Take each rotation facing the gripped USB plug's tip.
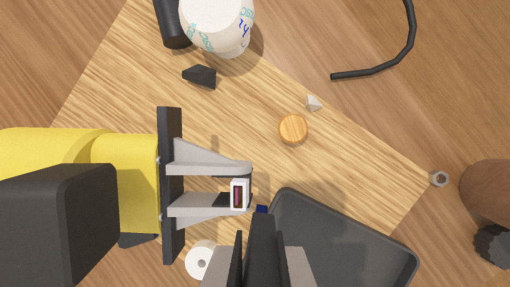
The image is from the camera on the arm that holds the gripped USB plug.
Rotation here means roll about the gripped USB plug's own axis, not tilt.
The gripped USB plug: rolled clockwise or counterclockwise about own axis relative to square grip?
counterclockwise

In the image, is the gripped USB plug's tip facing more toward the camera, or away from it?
away
